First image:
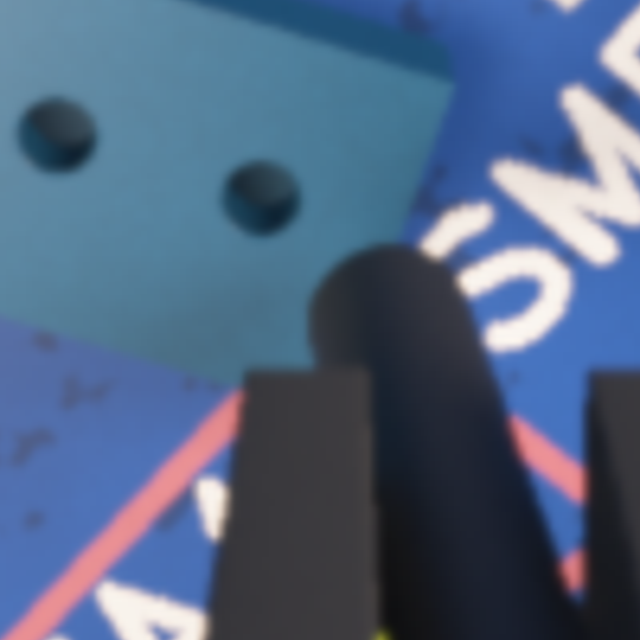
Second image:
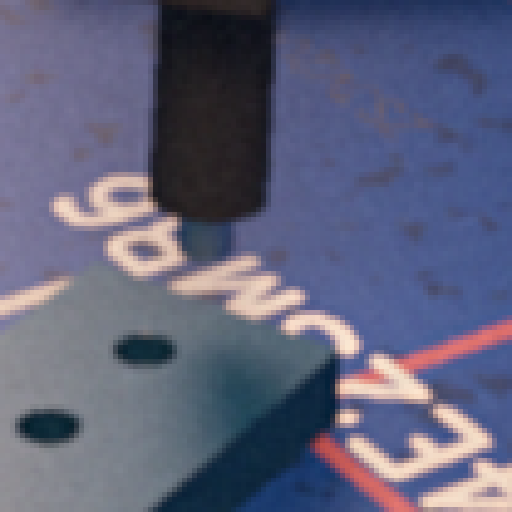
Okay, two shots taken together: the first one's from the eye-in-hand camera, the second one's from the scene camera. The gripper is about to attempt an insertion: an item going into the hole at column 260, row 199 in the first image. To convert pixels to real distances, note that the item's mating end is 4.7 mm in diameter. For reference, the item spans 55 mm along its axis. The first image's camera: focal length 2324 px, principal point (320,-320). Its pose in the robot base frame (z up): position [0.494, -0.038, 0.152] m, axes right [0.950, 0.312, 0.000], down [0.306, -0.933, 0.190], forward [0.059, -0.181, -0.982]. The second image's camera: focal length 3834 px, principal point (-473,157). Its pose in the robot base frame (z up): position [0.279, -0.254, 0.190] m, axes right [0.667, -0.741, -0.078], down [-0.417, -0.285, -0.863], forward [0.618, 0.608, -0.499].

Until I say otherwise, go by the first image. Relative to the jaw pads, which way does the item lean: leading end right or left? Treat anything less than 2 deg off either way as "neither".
left
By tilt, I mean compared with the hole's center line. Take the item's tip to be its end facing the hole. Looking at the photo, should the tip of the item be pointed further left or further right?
It should be pointed further right.
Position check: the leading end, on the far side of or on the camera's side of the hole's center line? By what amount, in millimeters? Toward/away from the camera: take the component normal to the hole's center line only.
3 mm to the far side
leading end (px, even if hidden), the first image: (377,282)
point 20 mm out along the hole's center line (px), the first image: (252,341)
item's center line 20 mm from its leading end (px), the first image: (425,444)
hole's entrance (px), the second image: (145,350)
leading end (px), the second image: (204,252)
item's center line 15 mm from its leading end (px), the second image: (212,92)
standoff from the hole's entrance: 6 mm
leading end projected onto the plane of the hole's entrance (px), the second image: (203,309)
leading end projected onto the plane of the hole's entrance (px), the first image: (375,243)
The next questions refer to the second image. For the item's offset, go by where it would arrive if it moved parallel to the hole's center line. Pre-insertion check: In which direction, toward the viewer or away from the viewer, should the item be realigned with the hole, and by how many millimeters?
Toward the viewer, 7 mm
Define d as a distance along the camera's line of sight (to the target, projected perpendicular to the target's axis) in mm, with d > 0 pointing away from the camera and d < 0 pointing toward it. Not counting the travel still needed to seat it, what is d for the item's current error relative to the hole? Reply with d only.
7
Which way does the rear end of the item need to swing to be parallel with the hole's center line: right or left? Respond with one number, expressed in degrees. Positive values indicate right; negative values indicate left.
-2
